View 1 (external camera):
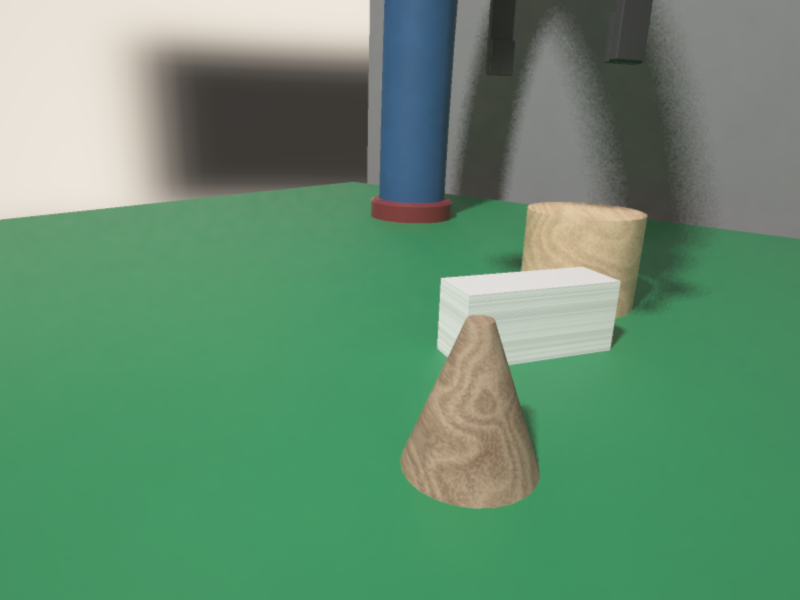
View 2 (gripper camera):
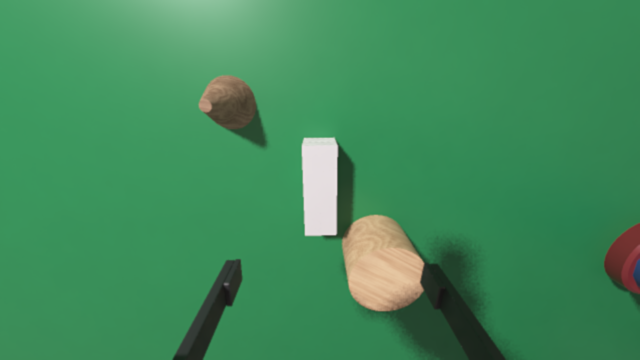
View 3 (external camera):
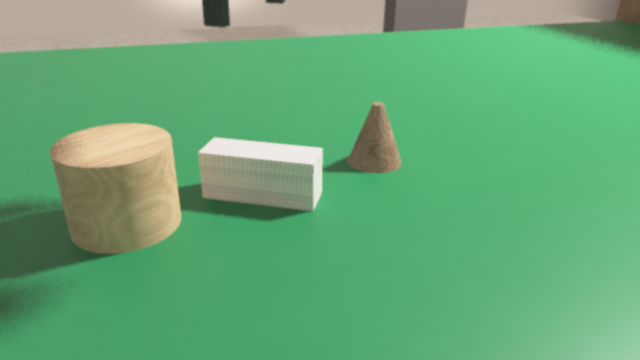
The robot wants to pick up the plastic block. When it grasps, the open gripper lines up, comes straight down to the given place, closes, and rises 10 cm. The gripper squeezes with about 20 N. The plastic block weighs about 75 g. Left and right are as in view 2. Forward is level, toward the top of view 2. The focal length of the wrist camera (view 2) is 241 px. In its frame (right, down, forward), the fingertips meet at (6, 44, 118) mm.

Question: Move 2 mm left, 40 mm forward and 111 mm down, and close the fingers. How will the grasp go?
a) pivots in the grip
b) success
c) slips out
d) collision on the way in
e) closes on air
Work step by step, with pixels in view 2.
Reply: Open fingertips: (272, 142) and (373, 145)
Their height above the table: 18 mm
Way in: clear.
The fingers overlap it by 18 mm from their tips.
Width at the pads: 28 mm
Once gripped, the pads press on it head-on.
Weight: about 75 g
Center of mass: (319, 185), 39 mm horizontally from the middle of where it's gripped
The pads can hold that.
Answer: b
